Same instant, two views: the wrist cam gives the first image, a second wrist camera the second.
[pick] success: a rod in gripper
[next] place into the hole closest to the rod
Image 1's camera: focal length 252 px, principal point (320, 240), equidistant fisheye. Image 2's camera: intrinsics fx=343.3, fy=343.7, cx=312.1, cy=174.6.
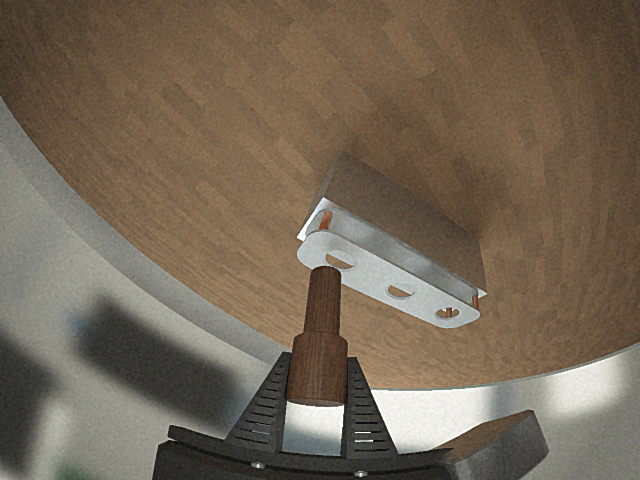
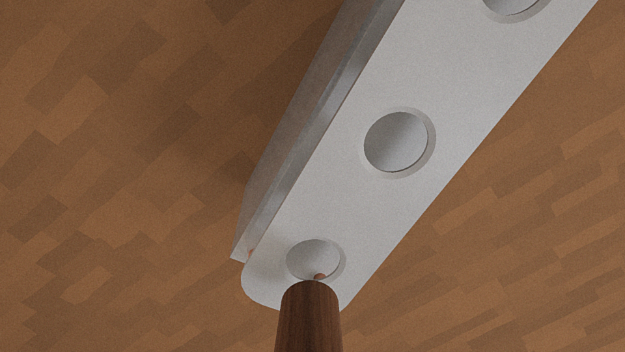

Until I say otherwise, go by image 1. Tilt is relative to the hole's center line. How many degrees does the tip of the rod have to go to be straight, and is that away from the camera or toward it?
6°, toward the camera

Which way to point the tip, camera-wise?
Toward the camera.

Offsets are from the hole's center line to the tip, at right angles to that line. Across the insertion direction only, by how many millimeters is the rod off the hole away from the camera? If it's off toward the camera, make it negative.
-1 mm

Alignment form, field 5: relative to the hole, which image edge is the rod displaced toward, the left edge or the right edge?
Left edge

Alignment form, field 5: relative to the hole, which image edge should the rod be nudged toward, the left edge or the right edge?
Right edge

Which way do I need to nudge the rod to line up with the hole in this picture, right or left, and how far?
Right, 5 mm

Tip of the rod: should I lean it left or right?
Right.
